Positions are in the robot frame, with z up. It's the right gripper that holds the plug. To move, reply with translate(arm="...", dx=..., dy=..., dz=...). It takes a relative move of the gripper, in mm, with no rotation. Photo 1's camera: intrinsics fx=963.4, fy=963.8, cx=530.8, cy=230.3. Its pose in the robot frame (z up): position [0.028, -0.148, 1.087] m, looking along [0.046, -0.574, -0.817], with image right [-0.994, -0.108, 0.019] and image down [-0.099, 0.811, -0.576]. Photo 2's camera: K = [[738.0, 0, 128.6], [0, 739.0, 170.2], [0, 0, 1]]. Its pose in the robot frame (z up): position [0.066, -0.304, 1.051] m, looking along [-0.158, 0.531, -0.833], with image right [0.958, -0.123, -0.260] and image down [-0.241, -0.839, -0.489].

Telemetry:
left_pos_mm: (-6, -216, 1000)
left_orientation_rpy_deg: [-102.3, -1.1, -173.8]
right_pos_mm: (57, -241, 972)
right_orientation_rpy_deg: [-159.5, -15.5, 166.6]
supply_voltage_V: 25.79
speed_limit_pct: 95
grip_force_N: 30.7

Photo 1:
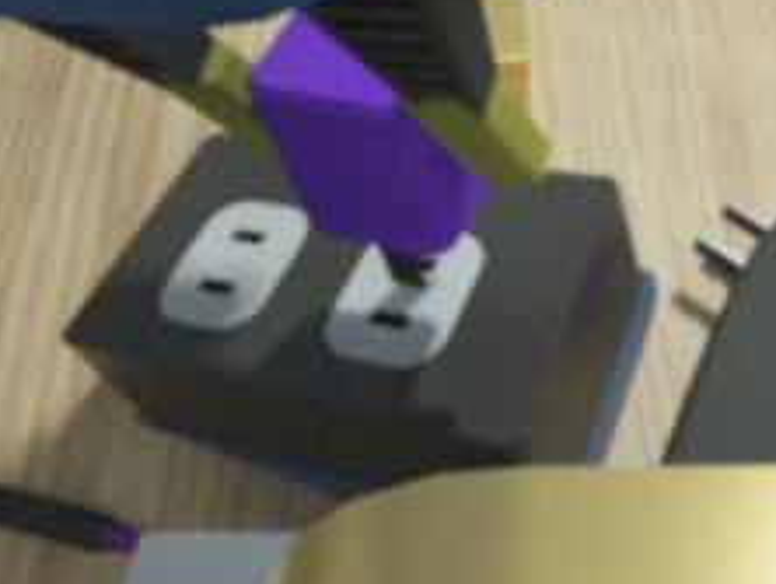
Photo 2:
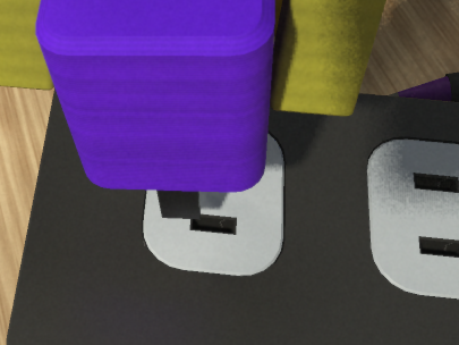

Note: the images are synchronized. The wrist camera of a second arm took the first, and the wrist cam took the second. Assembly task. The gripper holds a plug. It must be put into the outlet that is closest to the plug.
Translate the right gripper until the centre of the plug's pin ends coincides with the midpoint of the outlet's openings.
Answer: translate(arm="right", dx=4, dy=2, dz=-10)

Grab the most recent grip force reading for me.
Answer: 30.7 N
